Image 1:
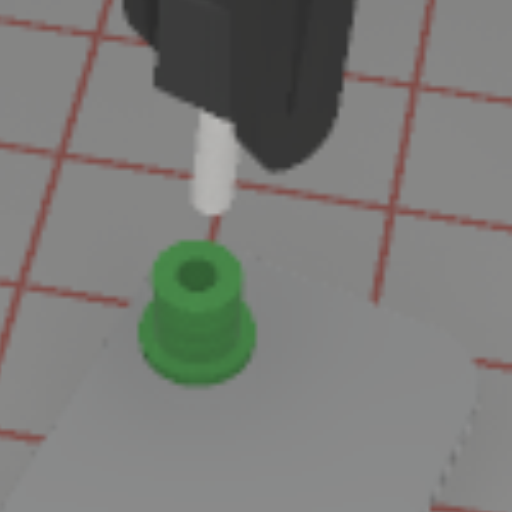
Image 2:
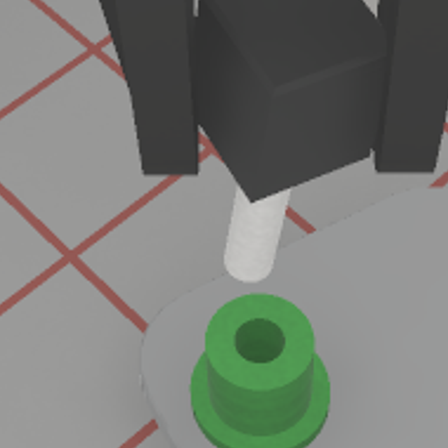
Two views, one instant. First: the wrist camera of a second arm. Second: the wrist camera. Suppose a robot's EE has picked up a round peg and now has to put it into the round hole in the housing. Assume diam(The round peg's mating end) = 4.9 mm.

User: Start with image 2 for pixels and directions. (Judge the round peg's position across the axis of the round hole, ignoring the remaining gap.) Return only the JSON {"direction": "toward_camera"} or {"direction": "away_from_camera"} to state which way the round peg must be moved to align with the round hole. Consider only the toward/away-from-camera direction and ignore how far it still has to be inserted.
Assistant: {"direction": "toward_camera"}

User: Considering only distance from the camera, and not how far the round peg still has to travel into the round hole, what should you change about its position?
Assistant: Move it closer to the camera
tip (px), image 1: (211, 197)
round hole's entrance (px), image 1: (197, 275)
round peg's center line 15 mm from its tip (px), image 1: (222, 112)
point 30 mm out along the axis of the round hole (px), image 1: (197, 89)
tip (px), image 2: (248, 261)
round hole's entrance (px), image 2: (259, 340)
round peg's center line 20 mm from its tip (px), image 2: (274, 140)
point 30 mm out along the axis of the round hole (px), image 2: (258, 171)
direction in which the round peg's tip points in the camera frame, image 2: [-0.05, 0.62, 0.79]
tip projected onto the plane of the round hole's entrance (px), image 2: (249, 317)
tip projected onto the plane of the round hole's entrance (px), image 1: (210, 259)
